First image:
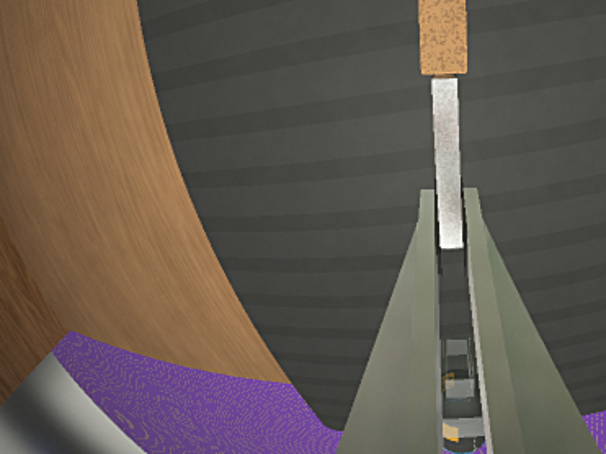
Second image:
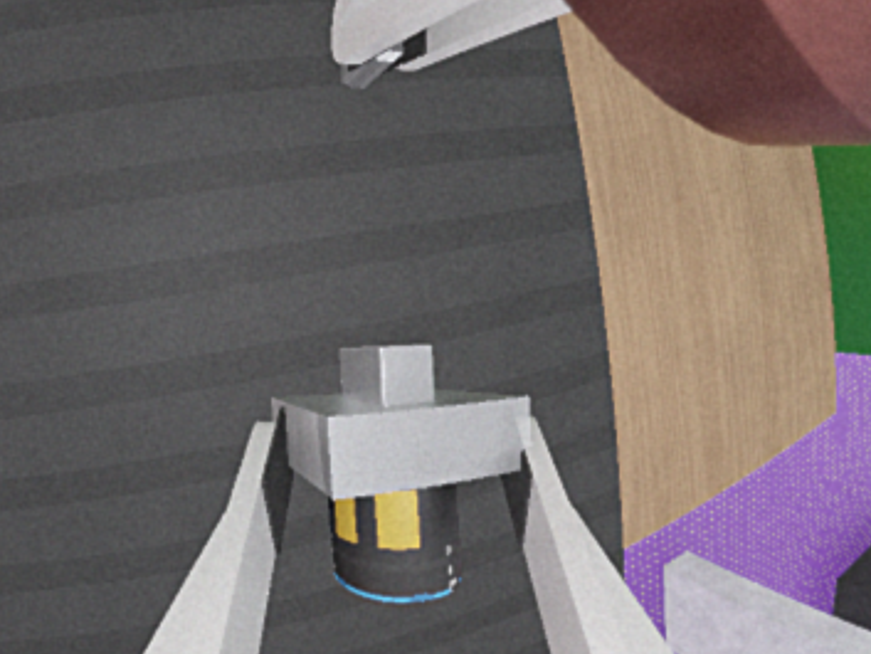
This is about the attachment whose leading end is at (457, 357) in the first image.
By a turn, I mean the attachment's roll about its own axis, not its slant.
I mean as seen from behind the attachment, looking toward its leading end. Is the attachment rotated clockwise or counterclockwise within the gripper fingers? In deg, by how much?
22° clockwise
